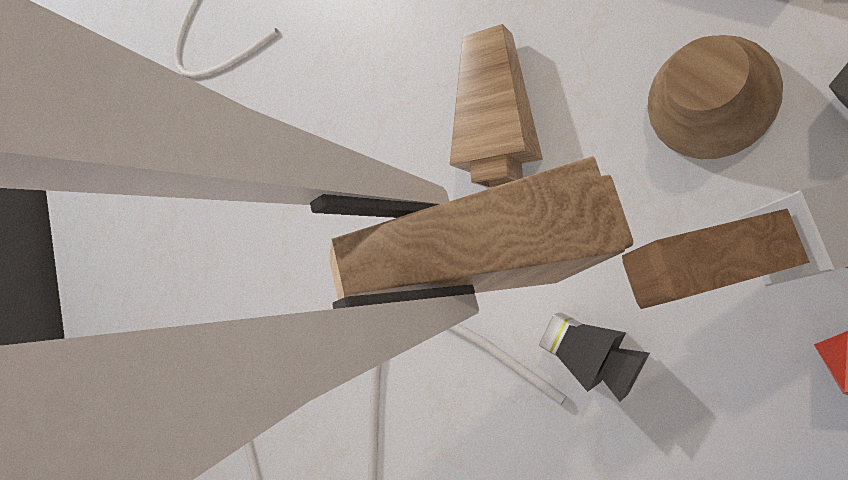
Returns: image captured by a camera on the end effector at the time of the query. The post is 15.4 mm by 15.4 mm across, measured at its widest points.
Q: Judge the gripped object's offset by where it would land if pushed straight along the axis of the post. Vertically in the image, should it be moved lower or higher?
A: Lower
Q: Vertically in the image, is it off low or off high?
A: High
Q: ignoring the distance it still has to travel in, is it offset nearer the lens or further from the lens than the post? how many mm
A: further from the lens, 6.3 mm
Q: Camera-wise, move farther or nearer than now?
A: Nearer
